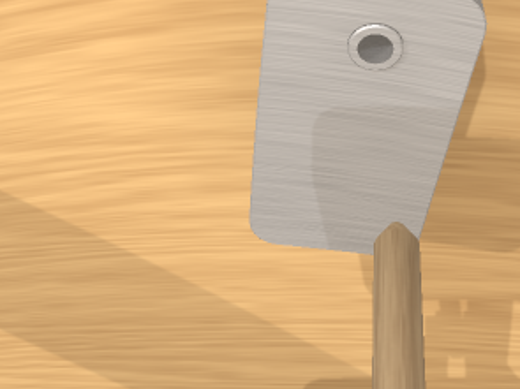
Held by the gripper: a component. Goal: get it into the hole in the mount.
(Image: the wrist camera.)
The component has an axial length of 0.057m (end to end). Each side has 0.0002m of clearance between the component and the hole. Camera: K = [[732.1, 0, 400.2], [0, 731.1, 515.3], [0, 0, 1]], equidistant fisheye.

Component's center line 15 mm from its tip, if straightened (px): (396, 303)
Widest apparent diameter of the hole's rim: 36 px
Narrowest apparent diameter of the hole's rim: 29 px
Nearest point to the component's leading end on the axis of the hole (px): (369, 213)
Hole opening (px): (375, 49)
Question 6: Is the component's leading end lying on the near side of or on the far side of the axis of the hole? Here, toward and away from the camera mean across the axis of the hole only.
Far side
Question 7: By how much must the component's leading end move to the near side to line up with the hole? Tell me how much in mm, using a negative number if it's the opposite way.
2.9
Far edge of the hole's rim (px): (375, 63)
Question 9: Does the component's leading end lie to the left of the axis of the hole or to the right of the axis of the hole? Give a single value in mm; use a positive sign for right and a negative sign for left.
3.9
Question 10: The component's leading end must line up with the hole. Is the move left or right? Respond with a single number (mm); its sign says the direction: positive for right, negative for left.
-3.9
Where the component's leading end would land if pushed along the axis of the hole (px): (395, 61)
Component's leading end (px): (396, 228)
